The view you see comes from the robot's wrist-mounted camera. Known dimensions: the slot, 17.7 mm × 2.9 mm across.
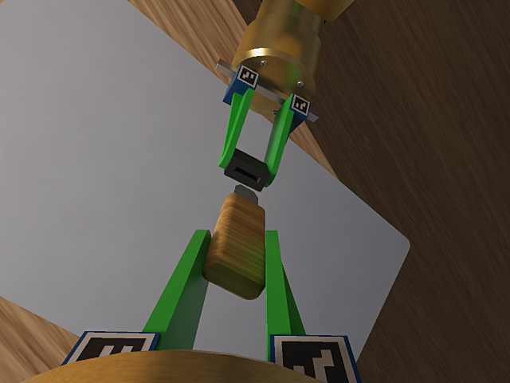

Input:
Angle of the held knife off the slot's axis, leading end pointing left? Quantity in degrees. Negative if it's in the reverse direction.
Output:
-5
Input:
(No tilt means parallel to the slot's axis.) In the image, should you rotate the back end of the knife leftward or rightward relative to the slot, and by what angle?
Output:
Rightward, 5°
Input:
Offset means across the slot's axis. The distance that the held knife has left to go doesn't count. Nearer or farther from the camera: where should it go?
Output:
nearer
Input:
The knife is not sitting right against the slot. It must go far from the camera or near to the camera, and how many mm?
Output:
Near to the camera, by 1.4 mm.
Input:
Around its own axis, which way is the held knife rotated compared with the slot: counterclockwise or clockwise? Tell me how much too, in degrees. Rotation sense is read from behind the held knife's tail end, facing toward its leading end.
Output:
clockwise, 1 deg
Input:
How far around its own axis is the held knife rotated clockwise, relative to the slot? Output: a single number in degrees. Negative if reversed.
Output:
1
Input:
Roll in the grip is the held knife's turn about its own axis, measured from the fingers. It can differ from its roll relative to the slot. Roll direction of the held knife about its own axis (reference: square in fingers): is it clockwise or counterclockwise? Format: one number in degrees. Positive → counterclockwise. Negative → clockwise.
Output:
-30
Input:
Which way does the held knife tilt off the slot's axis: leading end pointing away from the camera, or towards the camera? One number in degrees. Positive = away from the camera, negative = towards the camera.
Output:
4
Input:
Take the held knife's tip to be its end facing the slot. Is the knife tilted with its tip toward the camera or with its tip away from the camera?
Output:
It's tilted 4° with its tip away from the camera.
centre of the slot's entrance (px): (247, 174)
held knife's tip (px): (247, 188)
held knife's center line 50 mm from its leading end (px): (242, 222)
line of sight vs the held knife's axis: 20 deg
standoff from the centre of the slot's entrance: 20.6 mm
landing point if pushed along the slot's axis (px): (245, 176)
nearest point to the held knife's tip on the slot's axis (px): (248, 186)
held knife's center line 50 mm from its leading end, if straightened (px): (251, 228)
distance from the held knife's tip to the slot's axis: 2.0 mm
